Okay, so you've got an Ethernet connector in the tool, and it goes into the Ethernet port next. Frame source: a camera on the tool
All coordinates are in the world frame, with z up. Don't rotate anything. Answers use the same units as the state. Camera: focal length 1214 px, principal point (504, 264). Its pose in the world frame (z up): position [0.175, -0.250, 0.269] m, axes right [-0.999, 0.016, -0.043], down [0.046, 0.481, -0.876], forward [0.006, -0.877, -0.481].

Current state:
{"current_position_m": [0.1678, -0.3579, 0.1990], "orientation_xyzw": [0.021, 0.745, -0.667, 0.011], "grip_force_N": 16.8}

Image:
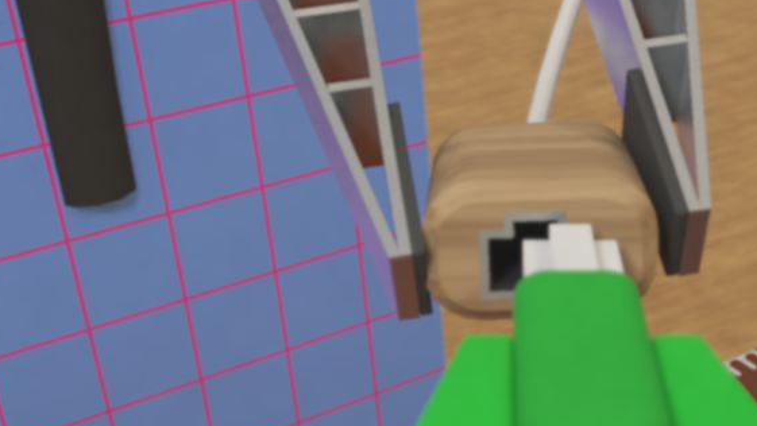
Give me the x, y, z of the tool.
[0.1678, -0.3579, 0.1990]

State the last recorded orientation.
[0.021, 0.745, -0.667, 0.011]

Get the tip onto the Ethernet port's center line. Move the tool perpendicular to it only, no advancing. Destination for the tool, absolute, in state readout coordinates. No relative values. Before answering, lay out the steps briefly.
Now at [0.1678, -0.3579, 0.1990]
Move by [0.0041, 0.0001, -0.0006]
x: 0.1678 + 0.0041 = 0.1719
y: -0.3579 + 0.0001 = -0.3578
z: 0.1990 - 0.0006 = 0.1984
=> [0.1719, -0.3578, 0.1984]
